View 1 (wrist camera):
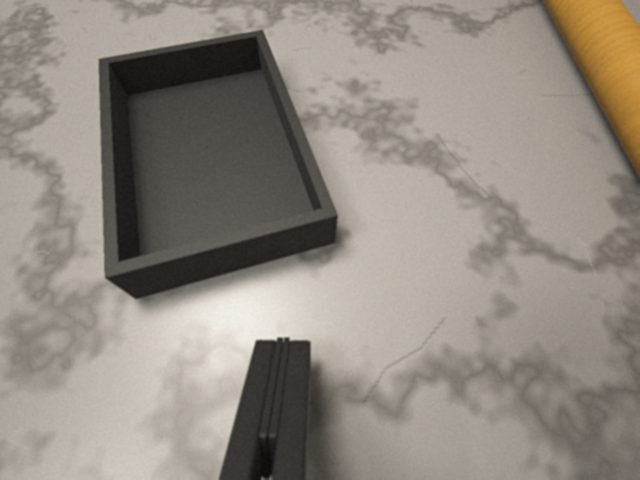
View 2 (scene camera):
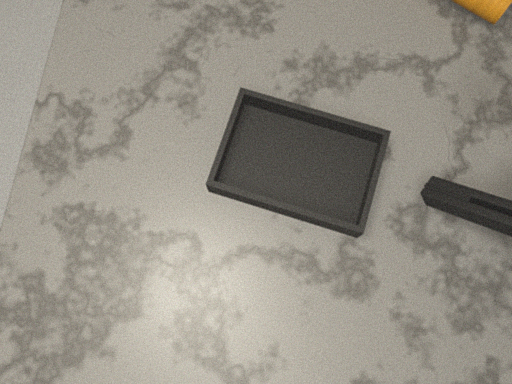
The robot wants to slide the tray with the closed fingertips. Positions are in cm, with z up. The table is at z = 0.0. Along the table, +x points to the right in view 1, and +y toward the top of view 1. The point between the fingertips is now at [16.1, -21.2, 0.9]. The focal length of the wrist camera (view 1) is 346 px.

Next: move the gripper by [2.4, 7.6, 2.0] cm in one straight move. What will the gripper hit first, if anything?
The tray

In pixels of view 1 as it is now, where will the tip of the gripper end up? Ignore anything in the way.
[359, 119]

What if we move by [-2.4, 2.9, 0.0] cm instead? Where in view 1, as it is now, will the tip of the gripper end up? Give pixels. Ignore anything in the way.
[215, 264]
